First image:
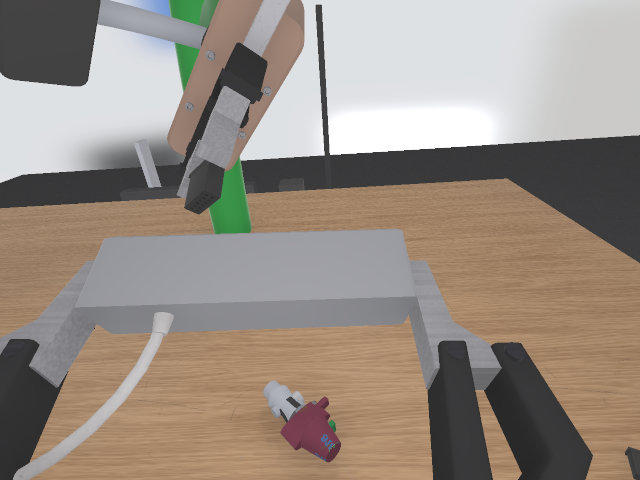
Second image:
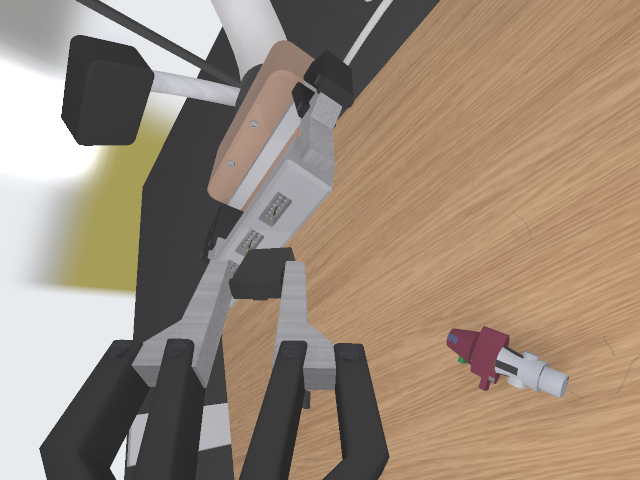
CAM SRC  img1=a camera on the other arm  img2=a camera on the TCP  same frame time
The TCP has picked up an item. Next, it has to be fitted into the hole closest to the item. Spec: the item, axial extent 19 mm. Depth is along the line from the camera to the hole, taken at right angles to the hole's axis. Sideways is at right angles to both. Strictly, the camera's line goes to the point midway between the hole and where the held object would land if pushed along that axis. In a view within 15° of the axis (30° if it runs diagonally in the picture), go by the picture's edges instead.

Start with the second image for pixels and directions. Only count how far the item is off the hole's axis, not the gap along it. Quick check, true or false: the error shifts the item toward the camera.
False
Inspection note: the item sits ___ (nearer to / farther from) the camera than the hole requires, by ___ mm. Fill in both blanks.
Farther from, 2.5 mm
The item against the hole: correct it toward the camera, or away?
toward the camera
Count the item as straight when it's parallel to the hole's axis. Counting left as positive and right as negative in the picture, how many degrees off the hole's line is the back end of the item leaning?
5°
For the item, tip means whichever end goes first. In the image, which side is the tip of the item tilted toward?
Right
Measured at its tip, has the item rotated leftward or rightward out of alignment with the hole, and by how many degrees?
Rightward, 5°
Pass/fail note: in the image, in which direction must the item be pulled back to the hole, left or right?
Left
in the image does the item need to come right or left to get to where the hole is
left
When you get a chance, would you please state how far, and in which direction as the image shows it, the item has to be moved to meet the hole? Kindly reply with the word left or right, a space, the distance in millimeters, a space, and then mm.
left 5.0 mm
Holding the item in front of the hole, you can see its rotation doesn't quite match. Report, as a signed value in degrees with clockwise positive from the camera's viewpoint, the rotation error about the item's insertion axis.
+43 degrees
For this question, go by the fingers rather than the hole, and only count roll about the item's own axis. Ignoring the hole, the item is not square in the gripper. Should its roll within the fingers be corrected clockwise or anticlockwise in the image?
Clockwise
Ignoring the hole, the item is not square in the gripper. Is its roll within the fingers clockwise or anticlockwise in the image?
Anticlockwise
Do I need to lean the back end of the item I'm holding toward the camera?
No.
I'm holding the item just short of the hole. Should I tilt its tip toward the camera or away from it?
Toward the camera.
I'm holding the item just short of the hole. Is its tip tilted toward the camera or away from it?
Away from the camera.
